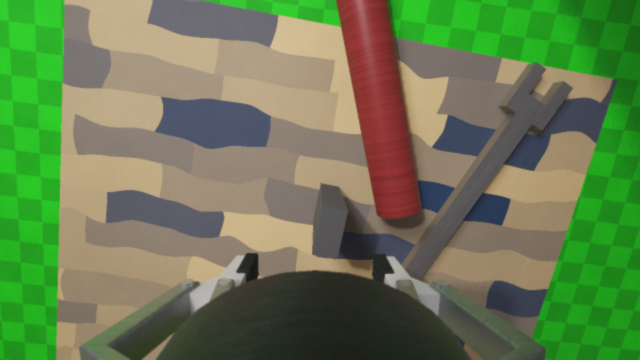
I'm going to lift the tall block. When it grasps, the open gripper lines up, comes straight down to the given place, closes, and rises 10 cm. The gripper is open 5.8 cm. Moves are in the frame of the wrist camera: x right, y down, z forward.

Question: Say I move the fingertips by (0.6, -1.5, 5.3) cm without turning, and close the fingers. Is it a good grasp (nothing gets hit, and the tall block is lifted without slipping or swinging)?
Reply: Yes
